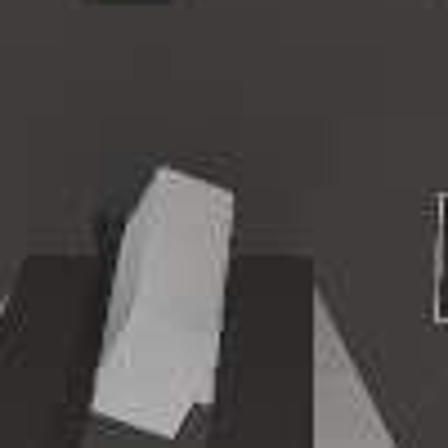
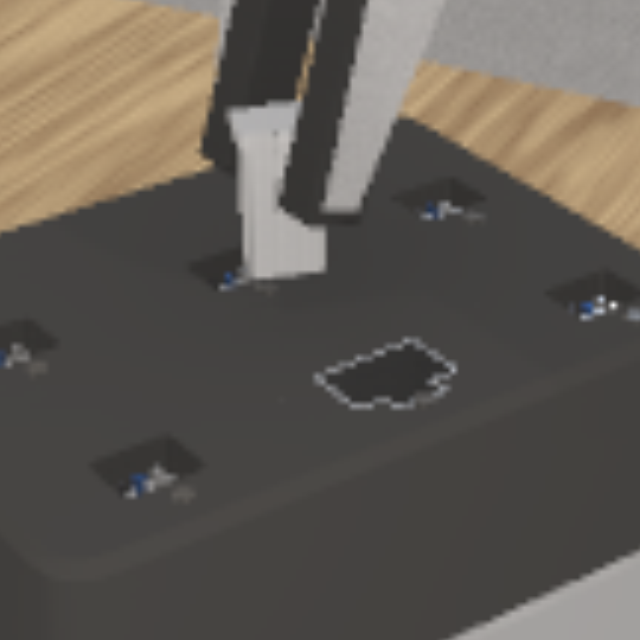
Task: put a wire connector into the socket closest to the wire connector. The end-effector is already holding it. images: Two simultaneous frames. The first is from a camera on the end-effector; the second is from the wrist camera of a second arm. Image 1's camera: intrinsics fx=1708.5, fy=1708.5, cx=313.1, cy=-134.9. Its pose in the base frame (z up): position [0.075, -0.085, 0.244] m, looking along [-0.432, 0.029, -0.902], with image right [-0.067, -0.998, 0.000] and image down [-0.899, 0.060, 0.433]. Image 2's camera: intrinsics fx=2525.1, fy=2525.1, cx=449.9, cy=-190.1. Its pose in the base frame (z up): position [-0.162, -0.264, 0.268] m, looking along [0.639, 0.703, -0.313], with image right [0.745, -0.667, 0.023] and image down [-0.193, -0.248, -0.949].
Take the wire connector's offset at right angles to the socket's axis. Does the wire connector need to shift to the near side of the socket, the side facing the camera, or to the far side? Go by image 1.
far

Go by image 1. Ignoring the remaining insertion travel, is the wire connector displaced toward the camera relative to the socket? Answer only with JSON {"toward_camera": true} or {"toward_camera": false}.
{"toward_camera": true}

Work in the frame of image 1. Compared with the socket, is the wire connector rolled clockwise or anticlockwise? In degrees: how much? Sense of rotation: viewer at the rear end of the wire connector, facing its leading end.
25 deg clockwise

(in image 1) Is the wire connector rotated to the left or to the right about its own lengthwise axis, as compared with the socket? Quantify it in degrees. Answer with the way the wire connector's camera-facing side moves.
25 deg right

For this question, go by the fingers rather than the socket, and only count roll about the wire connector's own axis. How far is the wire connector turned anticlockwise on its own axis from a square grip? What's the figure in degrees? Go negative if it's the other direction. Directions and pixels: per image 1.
-25

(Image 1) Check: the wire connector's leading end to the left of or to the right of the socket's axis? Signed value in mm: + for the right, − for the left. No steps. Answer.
+2.5

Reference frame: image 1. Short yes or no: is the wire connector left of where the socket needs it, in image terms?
No
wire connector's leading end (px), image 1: [178, 216]
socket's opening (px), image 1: [141, 258]
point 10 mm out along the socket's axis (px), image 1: [129, 343]
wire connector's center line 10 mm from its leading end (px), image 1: [164, 302]
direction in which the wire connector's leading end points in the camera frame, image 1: [0.03, -0.45, 0.89]
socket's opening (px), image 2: [235, 266]
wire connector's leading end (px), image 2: [285, 263]
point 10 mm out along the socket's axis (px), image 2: [235, 184]
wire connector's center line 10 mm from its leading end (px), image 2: [282, 181]
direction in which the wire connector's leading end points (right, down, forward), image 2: [0.01, 0.95, 0.30]
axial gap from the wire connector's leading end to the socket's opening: 0.3 mm
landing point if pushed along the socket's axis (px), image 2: [285, 266]
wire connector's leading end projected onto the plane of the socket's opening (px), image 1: [178, 213]

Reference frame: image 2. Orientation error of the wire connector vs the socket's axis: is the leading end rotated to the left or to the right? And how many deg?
2 deg right
